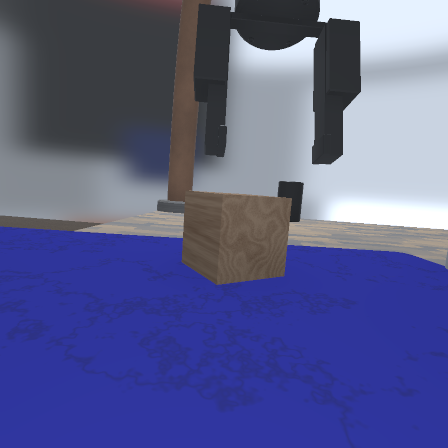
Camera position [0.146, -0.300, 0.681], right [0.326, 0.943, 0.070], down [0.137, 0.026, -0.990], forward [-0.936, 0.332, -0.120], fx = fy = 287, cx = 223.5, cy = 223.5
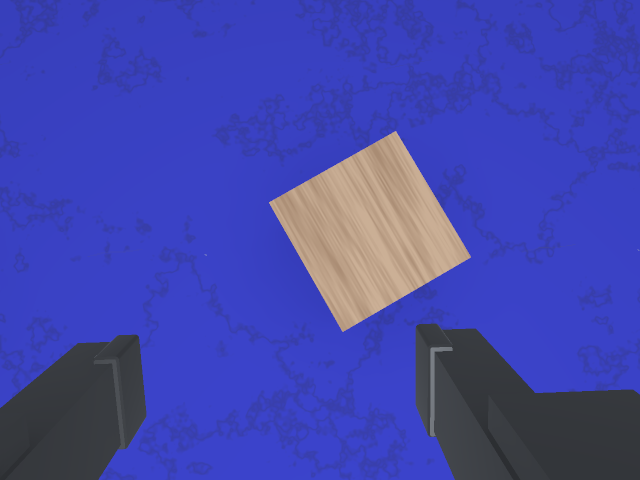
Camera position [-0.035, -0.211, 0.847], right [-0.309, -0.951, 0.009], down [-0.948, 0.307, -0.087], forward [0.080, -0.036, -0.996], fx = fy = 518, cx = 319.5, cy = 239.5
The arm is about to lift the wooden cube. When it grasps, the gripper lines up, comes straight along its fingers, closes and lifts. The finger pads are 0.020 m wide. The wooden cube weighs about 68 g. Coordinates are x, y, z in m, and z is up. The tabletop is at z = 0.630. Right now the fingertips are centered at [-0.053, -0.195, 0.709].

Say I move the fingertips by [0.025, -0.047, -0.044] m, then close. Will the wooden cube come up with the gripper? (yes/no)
no

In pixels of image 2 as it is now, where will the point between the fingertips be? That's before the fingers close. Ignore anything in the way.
[392, 238]

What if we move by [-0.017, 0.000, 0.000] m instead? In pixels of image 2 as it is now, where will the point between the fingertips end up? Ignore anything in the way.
[300, 435]

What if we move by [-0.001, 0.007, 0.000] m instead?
[254, 383]

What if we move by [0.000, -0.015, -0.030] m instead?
[329, 341]

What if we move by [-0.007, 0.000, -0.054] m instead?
[295, 364]

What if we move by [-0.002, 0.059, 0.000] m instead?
[64, 450]

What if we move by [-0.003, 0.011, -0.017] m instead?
[250, 384]

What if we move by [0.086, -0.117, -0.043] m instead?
[523, 22]
